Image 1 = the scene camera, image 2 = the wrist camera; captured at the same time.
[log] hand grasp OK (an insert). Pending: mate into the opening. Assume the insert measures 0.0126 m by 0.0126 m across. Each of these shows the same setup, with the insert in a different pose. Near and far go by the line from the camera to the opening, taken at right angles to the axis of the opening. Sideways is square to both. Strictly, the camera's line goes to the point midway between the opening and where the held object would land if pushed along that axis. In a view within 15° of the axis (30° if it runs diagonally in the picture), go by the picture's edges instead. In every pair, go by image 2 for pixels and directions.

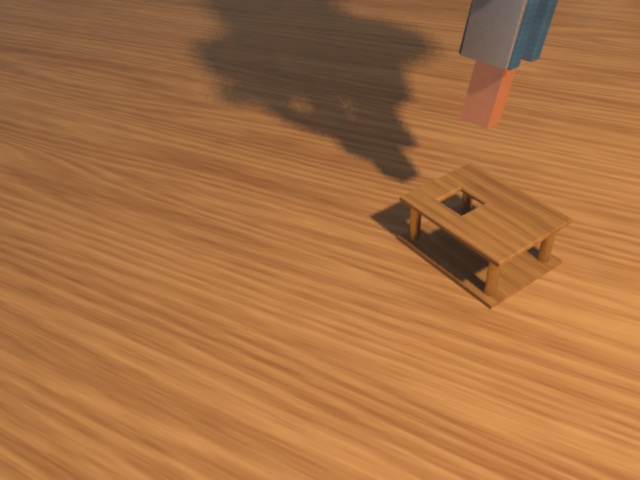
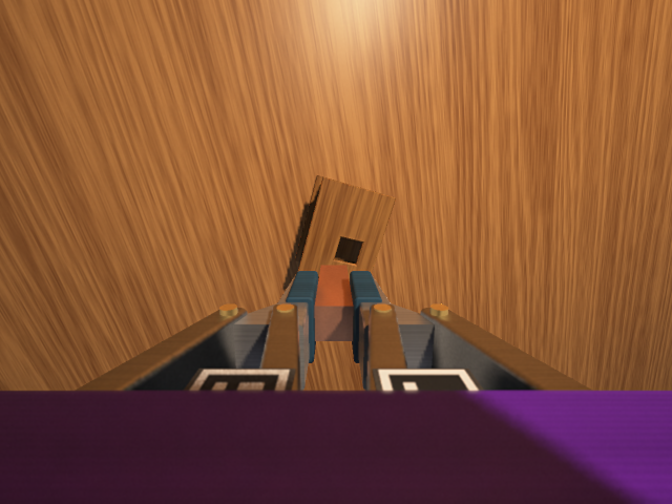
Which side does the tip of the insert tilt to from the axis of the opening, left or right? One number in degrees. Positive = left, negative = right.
-11
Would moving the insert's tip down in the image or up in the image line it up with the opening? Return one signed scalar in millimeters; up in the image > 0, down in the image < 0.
3
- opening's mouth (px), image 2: (348, 251)

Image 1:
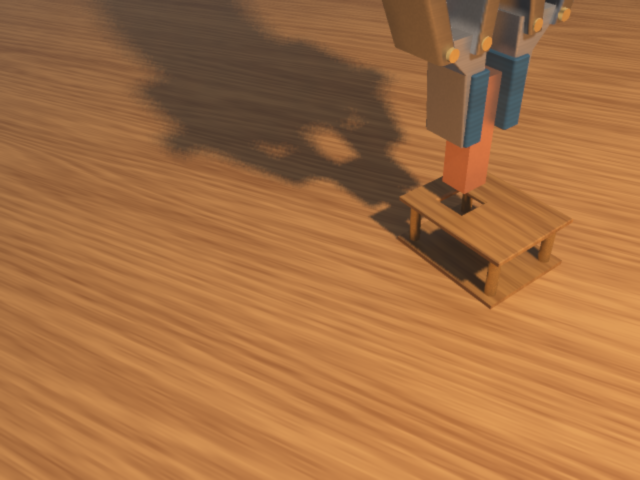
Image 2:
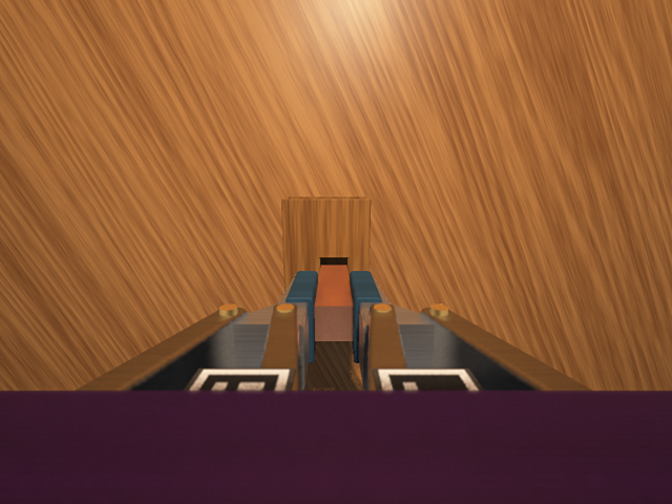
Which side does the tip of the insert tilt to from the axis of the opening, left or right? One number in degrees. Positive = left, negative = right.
0
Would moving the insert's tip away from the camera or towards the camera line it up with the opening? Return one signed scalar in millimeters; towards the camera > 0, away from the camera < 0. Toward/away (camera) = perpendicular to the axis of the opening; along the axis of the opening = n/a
0
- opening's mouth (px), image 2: (333, 271)

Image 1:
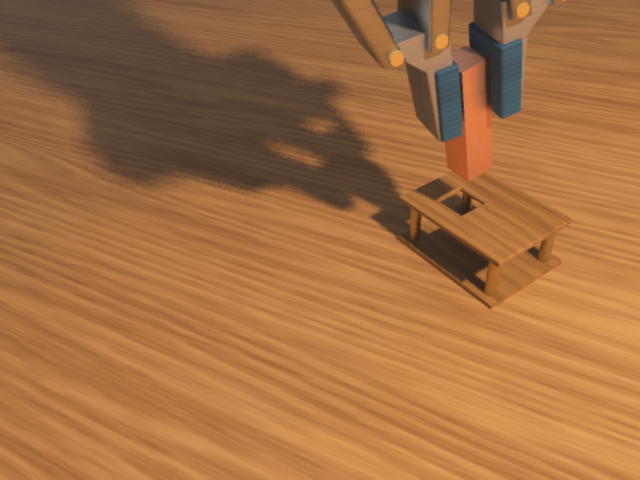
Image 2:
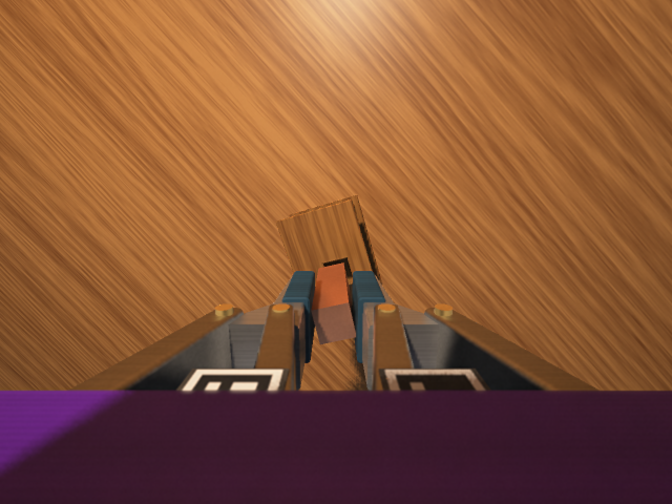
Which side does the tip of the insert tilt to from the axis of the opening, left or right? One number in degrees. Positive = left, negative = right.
9
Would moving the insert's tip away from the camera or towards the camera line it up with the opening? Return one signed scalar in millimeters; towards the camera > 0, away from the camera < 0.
-6
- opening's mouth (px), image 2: (338, 273)

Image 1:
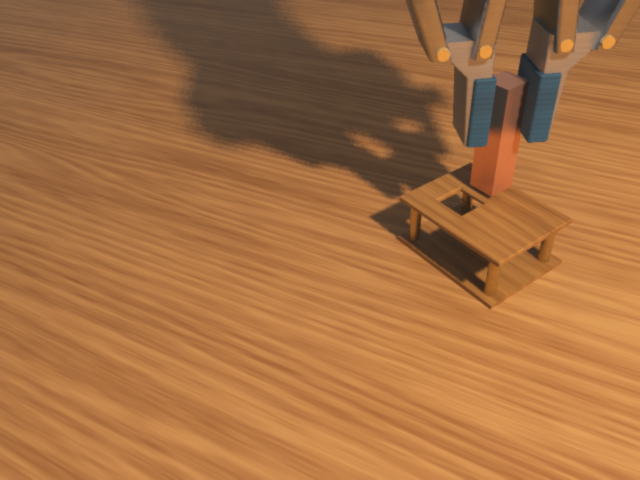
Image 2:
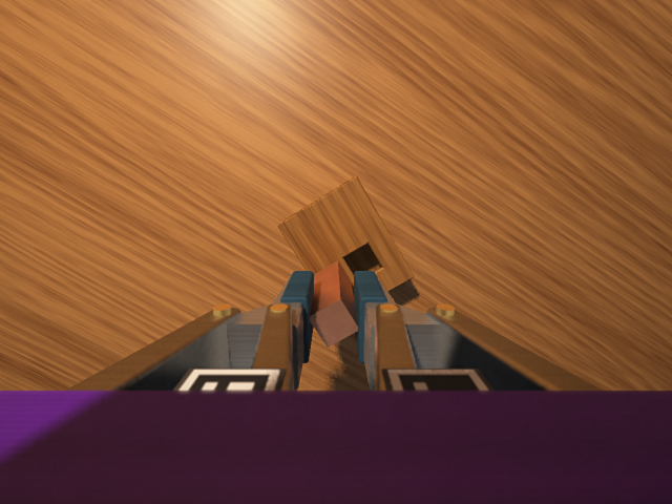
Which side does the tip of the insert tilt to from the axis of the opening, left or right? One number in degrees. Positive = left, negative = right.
0
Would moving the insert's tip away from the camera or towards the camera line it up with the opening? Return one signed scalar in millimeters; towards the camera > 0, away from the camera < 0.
4
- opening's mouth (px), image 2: (363, 263)

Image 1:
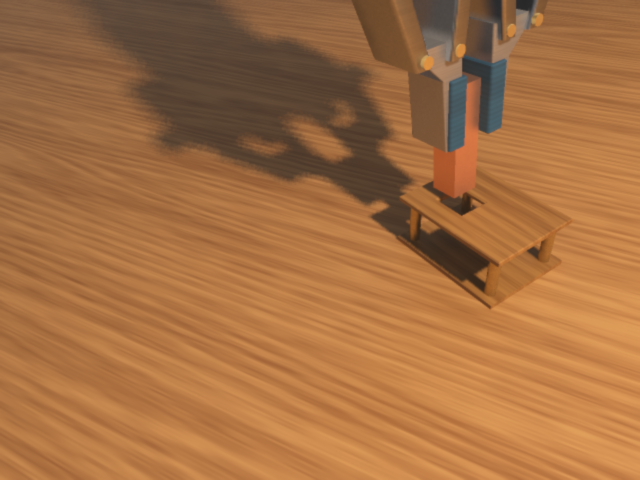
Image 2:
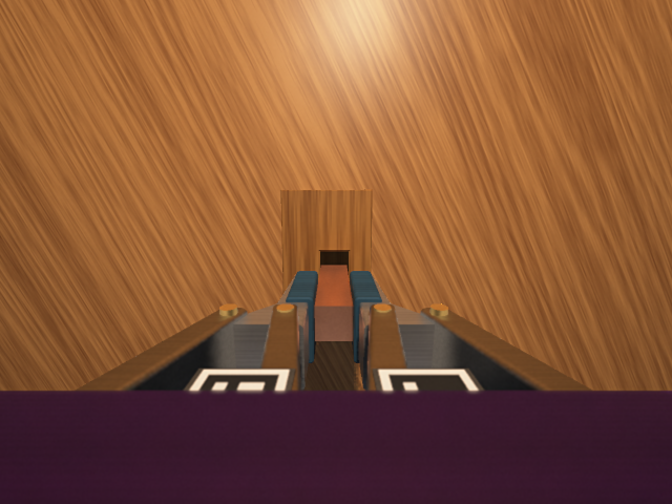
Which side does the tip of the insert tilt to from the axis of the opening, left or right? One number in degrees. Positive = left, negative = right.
1
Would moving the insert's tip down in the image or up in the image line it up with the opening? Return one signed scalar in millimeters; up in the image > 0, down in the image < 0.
5
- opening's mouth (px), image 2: (334, 265)

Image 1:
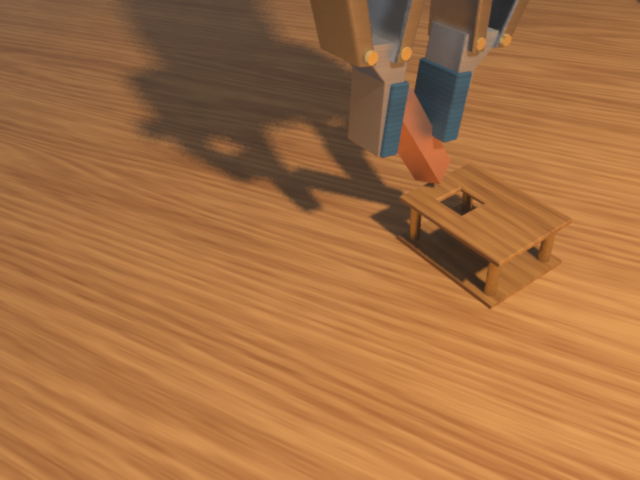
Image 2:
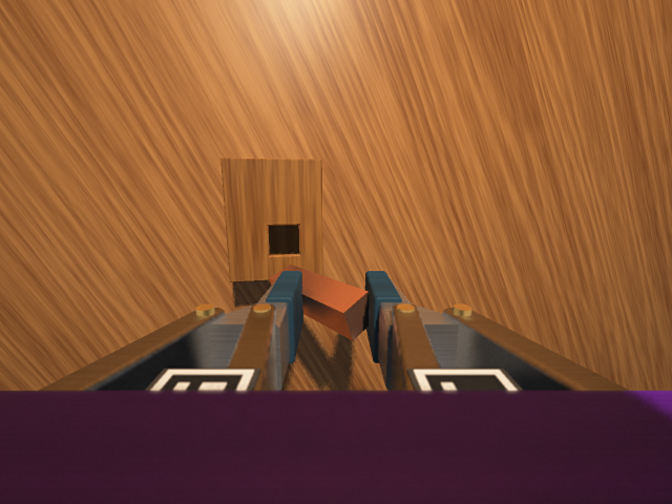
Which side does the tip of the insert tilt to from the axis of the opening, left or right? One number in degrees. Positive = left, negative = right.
31
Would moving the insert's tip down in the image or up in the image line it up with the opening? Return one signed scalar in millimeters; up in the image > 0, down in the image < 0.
19
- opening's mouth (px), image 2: (284, 240)
